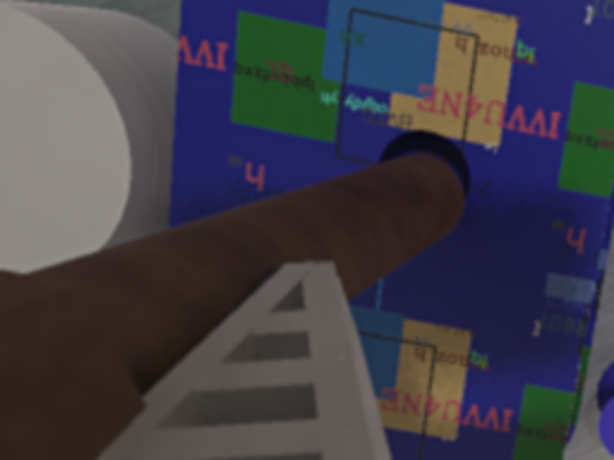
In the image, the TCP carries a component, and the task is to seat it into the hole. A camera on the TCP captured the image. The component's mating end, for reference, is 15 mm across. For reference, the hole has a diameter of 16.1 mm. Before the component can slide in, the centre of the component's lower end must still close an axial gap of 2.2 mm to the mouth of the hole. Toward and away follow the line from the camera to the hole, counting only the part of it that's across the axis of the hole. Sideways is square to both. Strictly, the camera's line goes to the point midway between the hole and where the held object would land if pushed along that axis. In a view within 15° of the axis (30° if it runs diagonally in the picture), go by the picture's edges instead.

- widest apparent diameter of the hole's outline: 96 px
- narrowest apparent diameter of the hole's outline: 88 px
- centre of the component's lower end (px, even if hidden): (424,196)
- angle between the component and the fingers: 17 degrees
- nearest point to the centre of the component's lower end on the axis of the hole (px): (419,177)

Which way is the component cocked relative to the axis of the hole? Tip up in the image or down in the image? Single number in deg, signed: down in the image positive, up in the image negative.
0
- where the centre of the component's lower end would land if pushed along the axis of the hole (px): (428,194)
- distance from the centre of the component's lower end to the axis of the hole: 3 mm
